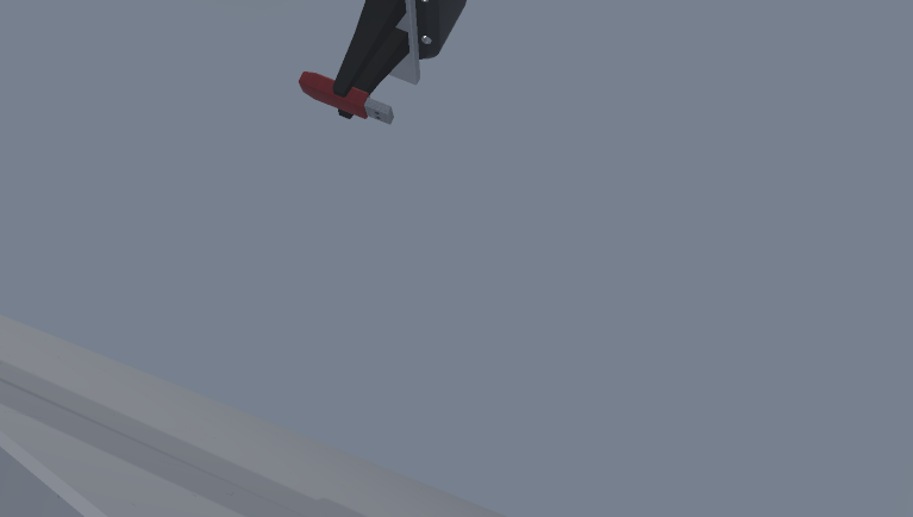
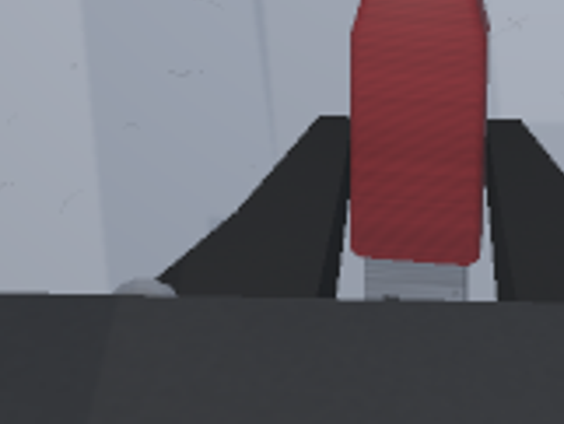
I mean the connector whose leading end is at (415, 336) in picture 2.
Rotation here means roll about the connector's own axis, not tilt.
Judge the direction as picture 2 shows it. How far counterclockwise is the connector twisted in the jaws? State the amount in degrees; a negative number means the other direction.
-7
